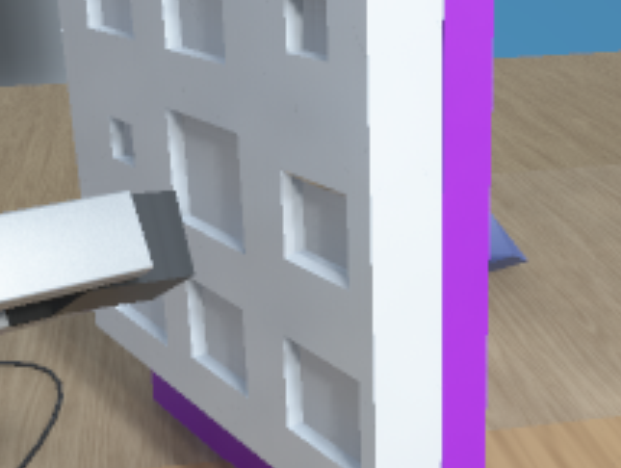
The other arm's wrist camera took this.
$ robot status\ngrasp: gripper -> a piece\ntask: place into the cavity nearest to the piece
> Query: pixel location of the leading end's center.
x=163, y=246

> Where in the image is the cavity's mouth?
x=313, y=228

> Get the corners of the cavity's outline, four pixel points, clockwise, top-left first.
x=284, y=177, x=341, y=200, x=344, y=281, x=288, y=253

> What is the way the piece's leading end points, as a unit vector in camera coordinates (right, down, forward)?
[0.81, -0.13, 0.57]

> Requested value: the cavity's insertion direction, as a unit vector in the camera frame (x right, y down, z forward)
[0.82, -0.22, 0.53]

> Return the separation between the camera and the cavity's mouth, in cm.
28.0 cm

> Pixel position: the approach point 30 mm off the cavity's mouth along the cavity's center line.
x=209, y=253

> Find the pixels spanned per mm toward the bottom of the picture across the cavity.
3.9

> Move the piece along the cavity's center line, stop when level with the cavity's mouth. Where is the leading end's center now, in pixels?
x=313, y=212

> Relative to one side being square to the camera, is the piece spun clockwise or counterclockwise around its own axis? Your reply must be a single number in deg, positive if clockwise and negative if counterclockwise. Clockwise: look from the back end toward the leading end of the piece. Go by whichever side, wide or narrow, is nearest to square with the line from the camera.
-12

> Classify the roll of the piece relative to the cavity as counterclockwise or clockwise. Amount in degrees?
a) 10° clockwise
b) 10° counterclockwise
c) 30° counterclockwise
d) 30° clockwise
c

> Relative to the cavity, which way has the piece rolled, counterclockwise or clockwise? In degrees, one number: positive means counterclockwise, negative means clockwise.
+30

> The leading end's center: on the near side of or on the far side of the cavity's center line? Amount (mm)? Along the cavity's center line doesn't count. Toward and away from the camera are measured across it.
Near side, 1.7 mm
